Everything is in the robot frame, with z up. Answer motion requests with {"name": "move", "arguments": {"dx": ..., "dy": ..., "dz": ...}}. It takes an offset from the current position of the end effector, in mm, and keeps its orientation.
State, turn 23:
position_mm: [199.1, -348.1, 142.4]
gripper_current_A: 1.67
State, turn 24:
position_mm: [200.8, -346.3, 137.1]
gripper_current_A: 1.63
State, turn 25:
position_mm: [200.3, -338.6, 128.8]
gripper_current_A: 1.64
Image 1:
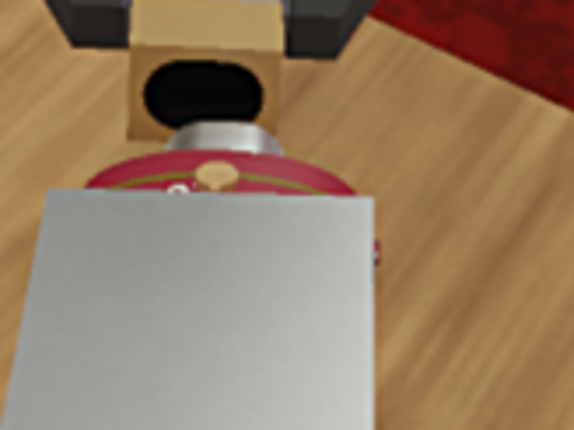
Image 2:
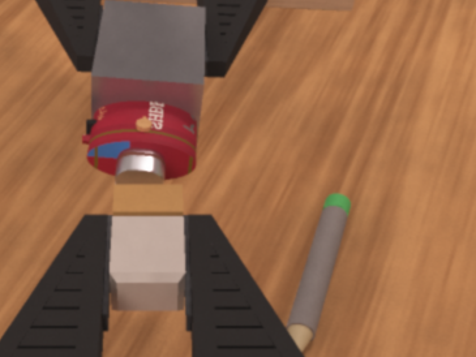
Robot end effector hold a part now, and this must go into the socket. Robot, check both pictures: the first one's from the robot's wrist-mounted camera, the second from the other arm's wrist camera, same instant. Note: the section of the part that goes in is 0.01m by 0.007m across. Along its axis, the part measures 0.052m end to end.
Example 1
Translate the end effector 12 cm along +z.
{"name": "move", "arguments": {"dx": 0.0, "dy": 0.0, "dz": 120.0}}
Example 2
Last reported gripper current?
1.64 A
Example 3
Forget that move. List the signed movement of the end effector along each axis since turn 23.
[1.2, 9.5, -13.6]
